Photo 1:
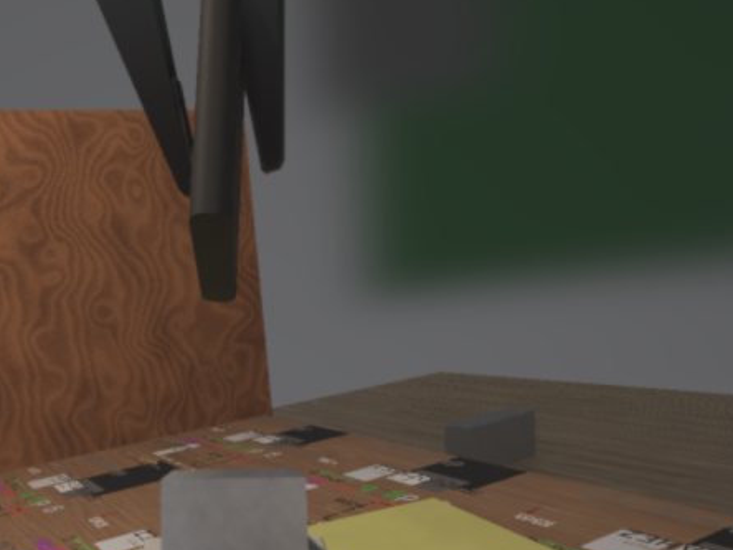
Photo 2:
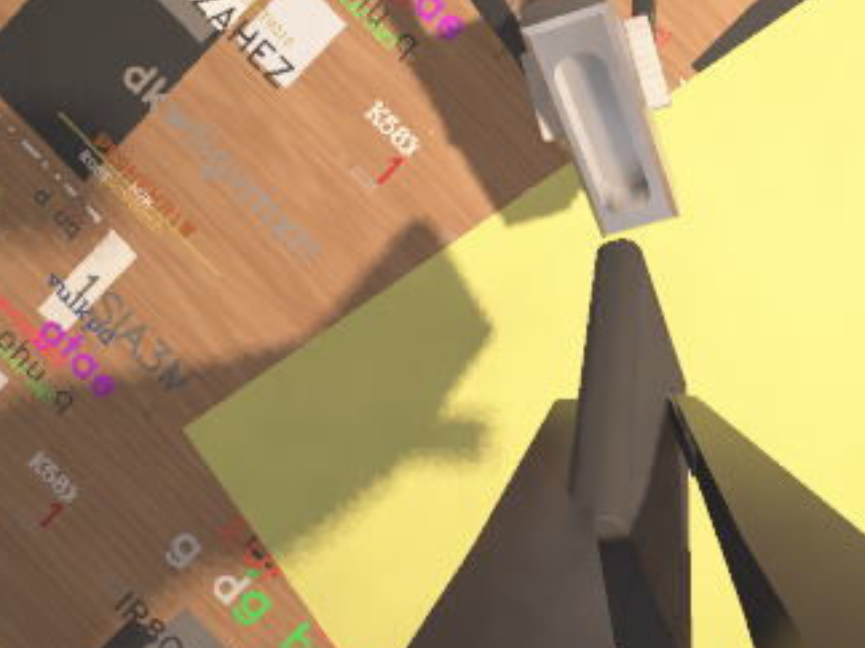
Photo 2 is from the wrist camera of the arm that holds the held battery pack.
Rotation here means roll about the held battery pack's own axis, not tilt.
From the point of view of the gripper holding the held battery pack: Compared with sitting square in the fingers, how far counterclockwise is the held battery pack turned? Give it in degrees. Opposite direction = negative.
+18.3
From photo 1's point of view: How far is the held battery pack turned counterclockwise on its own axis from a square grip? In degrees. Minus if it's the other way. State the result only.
-18.3
